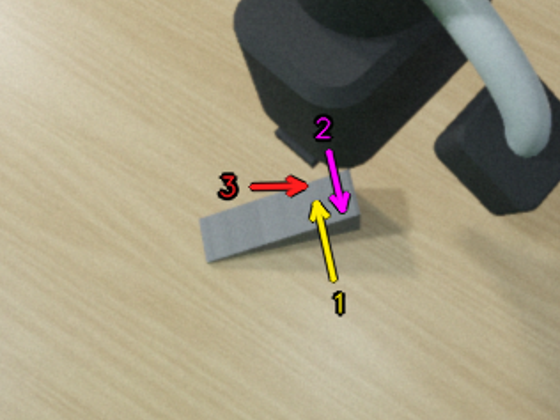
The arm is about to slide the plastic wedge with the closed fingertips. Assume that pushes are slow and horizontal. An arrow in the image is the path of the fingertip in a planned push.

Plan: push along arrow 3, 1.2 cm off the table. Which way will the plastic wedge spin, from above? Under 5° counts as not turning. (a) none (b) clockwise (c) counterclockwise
a
